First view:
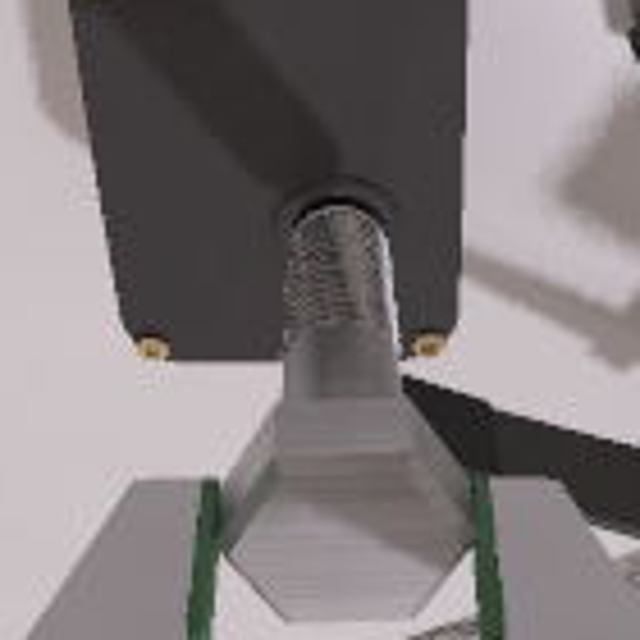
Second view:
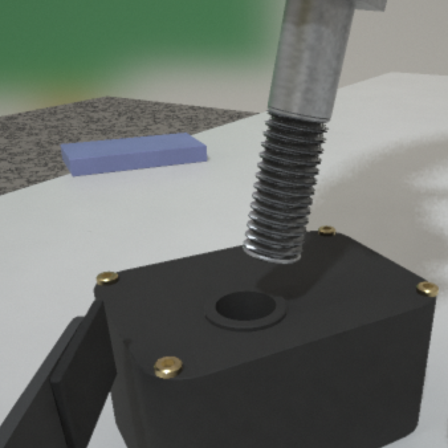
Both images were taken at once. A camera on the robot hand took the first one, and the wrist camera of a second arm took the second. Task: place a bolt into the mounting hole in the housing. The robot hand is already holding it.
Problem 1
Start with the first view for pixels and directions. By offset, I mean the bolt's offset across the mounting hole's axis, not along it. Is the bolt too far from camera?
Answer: No
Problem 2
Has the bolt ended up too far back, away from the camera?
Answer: No
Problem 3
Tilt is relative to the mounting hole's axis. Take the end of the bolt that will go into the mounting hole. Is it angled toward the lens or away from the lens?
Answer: Away from the lens
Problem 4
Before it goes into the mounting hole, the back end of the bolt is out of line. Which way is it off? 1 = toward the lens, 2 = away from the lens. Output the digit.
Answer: 1
